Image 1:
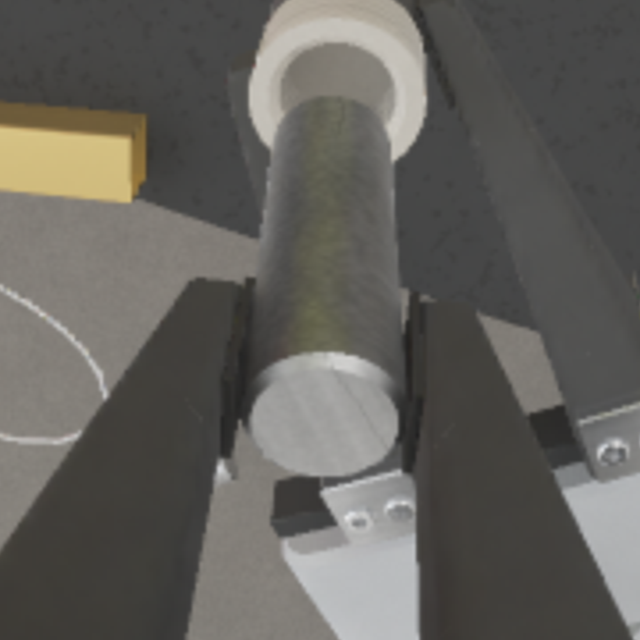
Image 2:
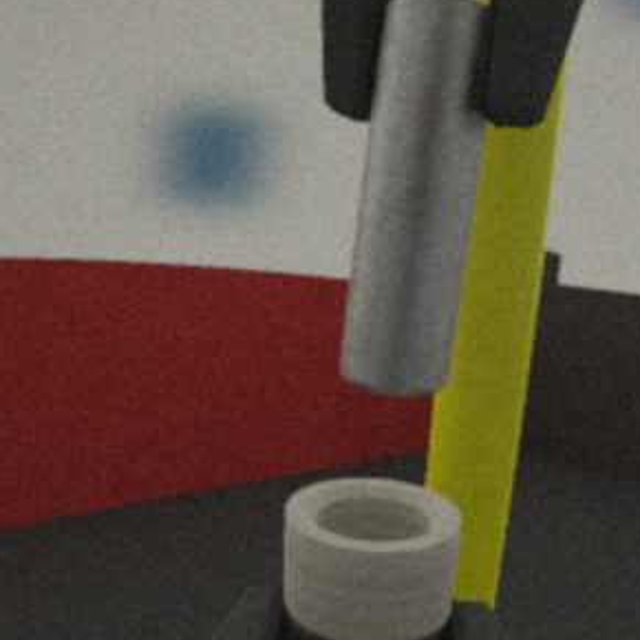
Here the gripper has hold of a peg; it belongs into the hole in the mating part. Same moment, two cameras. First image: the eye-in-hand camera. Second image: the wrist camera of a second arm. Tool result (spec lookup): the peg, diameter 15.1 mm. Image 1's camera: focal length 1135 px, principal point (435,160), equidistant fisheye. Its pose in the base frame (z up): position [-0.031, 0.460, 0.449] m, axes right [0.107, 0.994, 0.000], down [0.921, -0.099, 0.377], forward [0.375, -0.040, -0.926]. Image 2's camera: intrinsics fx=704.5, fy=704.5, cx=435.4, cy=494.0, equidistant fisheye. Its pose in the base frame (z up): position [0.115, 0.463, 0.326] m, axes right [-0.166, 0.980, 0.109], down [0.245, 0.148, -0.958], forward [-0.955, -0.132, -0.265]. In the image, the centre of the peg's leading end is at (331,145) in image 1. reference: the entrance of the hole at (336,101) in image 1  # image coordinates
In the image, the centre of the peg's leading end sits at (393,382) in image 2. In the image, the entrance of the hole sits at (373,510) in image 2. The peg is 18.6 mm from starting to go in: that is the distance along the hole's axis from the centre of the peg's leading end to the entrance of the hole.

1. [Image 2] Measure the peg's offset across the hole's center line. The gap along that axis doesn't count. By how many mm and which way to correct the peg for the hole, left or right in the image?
1 mm left
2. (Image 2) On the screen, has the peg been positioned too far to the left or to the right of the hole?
It has been positioned too far to the right.
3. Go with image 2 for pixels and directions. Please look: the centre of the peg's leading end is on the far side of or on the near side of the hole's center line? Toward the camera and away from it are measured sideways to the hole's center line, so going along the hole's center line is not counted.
Far side
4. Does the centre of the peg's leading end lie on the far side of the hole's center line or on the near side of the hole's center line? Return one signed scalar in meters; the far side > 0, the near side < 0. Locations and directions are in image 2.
0.002
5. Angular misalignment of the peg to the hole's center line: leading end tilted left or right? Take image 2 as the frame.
Left
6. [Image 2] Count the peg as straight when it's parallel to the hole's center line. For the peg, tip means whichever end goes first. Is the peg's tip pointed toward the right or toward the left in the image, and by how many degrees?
Toward the left, 2°
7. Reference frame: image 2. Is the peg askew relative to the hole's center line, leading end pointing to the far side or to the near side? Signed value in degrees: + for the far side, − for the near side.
1
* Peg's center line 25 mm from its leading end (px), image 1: (328,254)
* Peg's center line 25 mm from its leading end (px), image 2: (416,202)
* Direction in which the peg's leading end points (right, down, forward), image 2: [-0.14, 0.91, 0.39]
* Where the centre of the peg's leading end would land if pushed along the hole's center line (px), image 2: (383,505)
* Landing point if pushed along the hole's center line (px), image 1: (339,84)
